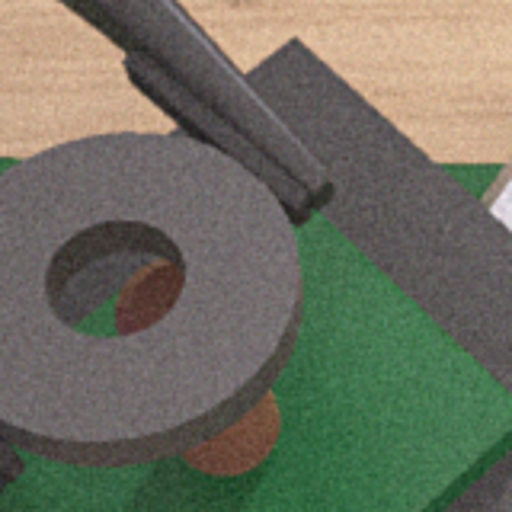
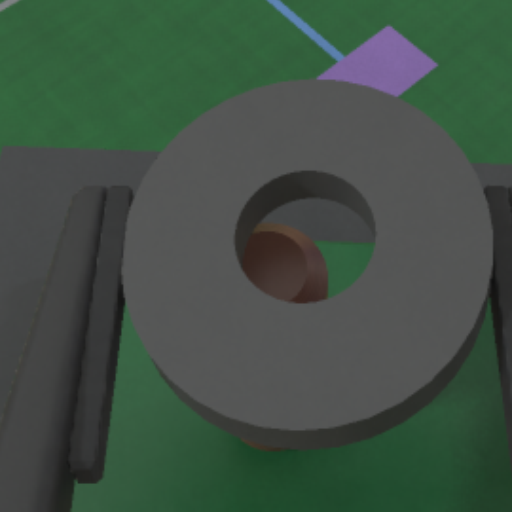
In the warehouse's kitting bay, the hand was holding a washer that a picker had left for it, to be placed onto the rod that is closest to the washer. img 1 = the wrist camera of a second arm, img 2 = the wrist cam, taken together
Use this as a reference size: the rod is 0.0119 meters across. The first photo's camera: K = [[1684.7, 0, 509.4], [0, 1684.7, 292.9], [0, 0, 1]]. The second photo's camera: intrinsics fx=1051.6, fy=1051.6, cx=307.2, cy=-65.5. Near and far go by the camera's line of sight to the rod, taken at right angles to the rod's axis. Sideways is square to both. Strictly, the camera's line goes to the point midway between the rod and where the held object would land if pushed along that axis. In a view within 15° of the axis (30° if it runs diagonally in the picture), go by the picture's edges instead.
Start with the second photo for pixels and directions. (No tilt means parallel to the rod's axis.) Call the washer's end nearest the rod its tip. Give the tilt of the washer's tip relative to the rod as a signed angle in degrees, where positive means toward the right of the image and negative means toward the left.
+5°
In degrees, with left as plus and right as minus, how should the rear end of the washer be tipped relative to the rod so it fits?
-5°
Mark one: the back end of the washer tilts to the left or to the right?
left
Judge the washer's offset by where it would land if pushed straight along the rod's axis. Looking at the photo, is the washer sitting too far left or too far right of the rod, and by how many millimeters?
Too far right, 4 mm
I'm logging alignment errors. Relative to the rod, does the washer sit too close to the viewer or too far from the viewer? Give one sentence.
It sits too close to the viewer.
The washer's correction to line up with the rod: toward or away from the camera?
Away
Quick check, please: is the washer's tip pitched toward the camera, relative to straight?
No
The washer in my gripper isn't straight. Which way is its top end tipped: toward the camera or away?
Toward the camera.
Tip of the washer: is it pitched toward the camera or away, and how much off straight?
Away, 2°
